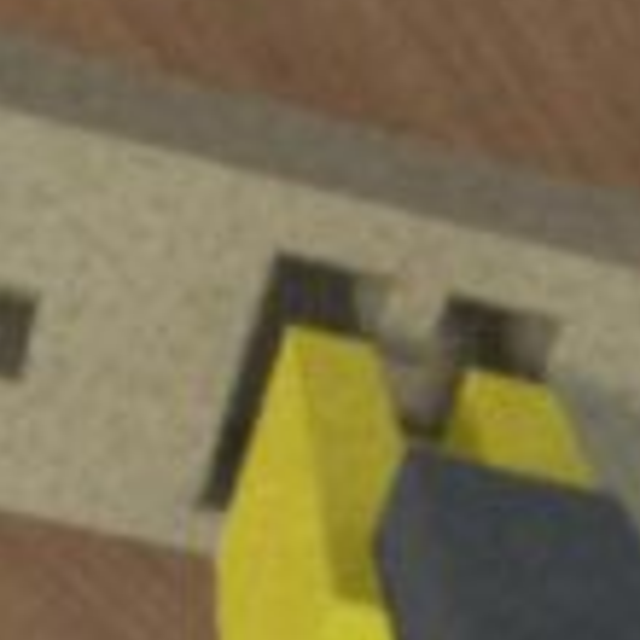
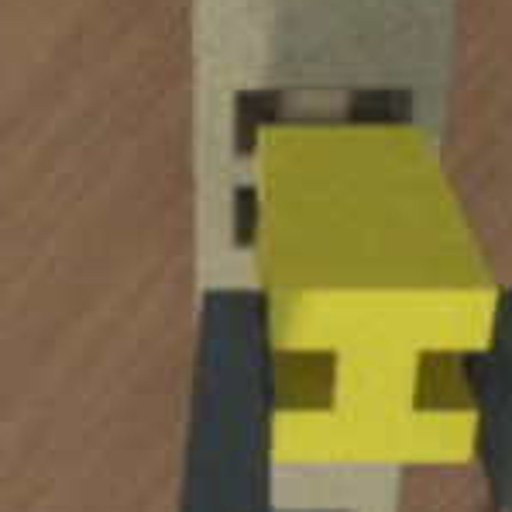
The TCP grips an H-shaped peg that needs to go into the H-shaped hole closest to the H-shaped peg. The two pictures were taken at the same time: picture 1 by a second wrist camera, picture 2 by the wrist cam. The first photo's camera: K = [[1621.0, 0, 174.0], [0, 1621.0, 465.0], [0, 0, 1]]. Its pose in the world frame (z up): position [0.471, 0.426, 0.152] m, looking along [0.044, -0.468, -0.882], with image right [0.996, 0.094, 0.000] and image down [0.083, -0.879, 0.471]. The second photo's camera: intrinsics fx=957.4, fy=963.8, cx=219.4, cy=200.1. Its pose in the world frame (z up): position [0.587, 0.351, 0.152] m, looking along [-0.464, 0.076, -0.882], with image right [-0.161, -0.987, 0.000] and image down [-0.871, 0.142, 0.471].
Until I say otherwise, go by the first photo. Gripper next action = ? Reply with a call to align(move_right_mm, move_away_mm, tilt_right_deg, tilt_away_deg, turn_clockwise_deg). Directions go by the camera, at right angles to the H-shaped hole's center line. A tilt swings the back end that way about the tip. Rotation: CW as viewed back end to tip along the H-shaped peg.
align(1.2, -1.2, 0, 0, 0)
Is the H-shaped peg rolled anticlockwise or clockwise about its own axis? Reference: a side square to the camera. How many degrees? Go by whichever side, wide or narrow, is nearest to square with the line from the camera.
Clockwise, 30°
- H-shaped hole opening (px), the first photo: (377, 421)
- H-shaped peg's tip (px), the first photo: (379, 474)
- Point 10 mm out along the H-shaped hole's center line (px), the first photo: (387, 462)
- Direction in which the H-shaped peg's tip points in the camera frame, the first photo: [0.00, -0.47, 0.88]
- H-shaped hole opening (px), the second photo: (320, 171)
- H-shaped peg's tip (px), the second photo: (334, 198)
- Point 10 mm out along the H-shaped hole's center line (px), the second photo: (325, 195)
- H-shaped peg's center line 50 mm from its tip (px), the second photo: (372, 366)
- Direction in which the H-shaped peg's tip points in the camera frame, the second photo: [0.00, -0.47, 0.88]
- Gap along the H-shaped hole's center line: 10.3 mm
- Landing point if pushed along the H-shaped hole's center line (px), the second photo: (329, 173)
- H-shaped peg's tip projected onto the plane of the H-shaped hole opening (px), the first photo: (369, 432)
